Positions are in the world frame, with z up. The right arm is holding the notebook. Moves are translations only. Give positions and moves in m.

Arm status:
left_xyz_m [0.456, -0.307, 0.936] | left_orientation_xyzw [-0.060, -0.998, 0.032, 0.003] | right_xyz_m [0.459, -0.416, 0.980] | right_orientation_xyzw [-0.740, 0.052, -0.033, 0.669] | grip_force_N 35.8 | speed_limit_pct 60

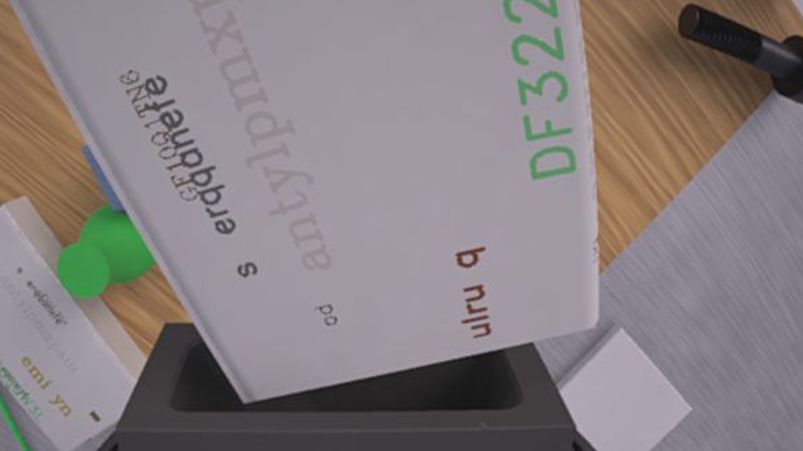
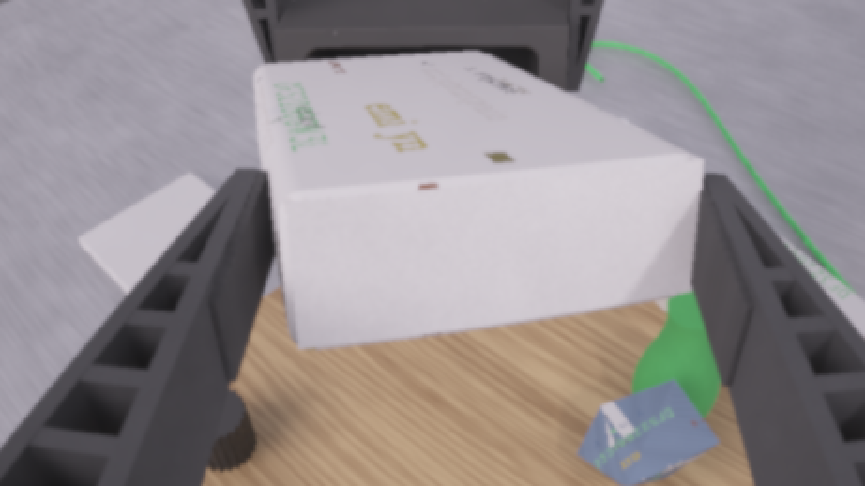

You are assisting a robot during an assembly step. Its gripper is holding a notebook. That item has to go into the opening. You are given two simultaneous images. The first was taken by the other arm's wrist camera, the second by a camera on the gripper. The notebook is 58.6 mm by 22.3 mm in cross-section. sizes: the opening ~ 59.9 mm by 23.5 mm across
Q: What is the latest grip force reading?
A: 35.8 N

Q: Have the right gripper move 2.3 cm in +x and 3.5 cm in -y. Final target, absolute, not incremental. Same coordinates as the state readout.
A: [0.482, -0.451, 0.980]
